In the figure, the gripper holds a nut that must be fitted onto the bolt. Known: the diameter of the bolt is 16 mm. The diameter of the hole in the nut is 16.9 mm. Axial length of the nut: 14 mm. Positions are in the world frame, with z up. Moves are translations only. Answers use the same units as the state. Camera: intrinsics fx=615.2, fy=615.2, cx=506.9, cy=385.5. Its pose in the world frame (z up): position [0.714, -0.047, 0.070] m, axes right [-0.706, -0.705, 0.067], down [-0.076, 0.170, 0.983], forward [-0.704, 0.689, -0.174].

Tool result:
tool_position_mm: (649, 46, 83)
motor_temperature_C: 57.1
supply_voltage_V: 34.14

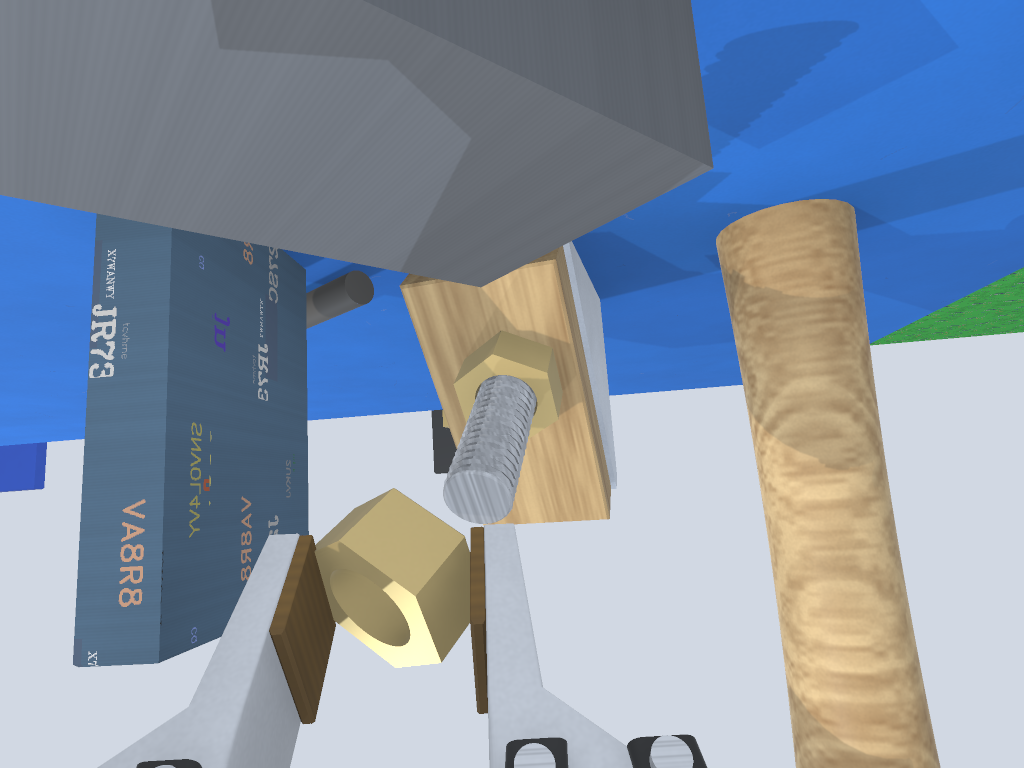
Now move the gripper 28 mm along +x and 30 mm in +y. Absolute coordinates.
(677, 76, 83)
